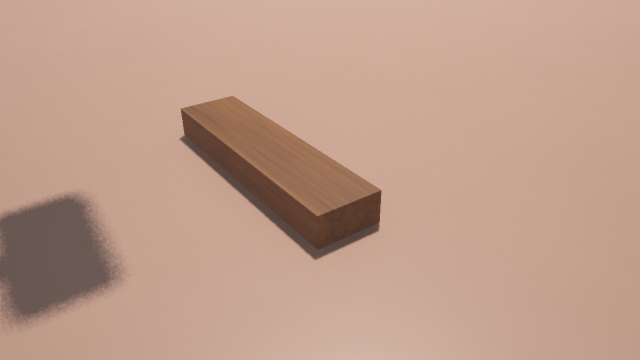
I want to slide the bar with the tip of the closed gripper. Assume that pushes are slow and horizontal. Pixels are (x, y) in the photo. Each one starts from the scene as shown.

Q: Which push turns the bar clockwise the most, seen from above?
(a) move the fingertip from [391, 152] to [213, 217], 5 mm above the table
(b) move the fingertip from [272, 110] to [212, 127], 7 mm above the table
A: (a)

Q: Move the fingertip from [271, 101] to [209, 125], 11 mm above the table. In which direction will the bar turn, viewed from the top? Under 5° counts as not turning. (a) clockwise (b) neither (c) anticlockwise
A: c

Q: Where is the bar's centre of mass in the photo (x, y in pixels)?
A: [267, 158]

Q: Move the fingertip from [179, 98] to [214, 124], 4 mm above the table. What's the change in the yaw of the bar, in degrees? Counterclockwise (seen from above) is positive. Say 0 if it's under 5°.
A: 0

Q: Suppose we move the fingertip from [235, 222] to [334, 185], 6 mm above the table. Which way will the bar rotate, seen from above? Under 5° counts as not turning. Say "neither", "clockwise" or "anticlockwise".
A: anticlockwise

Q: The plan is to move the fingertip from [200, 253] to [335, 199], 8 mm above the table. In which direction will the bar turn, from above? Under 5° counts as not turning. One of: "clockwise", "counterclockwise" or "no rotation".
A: counterclockwise

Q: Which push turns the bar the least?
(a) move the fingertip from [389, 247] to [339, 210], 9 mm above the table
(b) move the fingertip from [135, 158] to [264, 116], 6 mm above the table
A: (a)
